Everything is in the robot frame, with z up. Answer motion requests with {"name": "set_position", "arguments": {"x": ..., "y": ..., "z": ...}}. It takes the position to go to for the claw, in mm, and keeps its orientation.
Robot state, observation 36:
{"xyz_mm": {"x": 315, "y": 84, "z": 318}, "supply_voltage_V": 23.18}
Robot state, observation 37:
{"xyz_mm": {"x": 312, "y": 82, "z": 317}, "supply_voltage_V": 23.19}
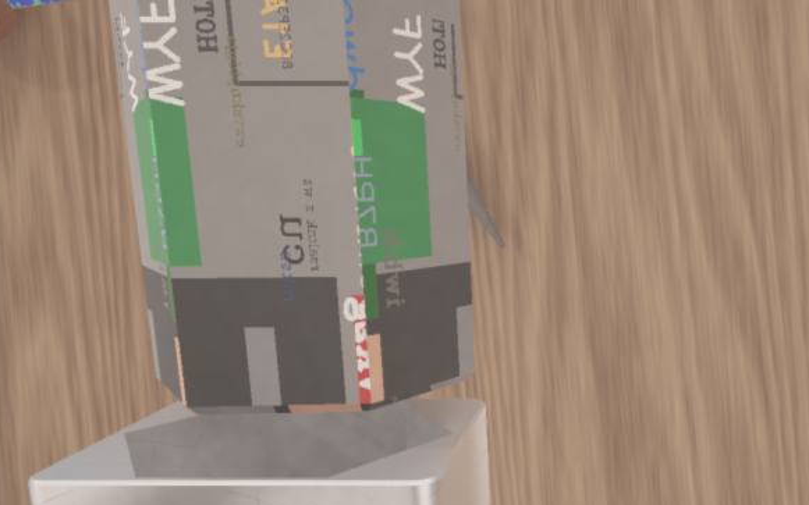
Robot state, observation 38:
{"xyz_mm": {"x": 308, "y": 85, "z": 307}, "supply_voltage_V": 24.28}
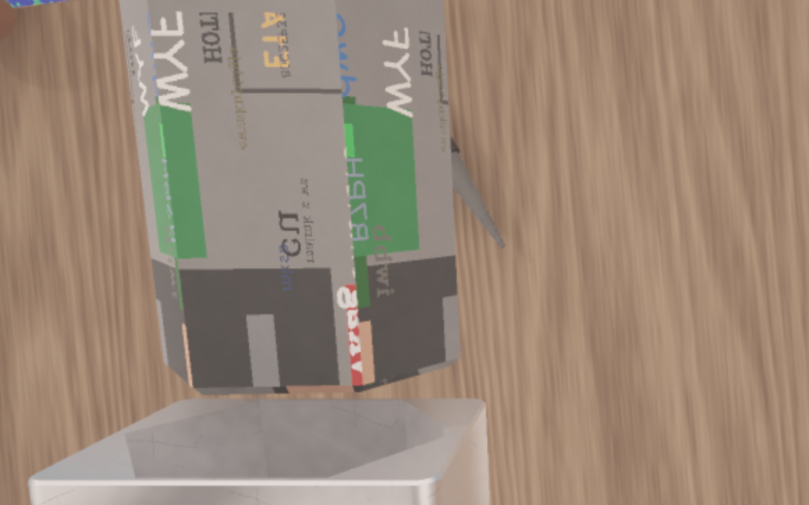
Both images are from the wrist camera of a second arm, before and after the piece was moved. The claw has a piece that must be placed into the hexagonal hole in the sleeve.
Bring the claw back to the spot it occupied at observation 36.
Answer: {"name": "set_position", "arguments": {"x": 315, "y": 84, "z": 318}}
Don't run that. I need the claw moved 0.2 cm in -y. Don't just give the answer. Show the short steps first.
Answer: Now at {"x": 308, "y": 85, "z": 307}
Move by {"x": 0, "y": -2, "z": 0}
x: 308 + 0 = 308
y: 85 - 2 = 83
z: 307 + 0 = 307
Answer: {"name": "set_position", "arguments": {"x": 308, "y": 83, "z": 307}}
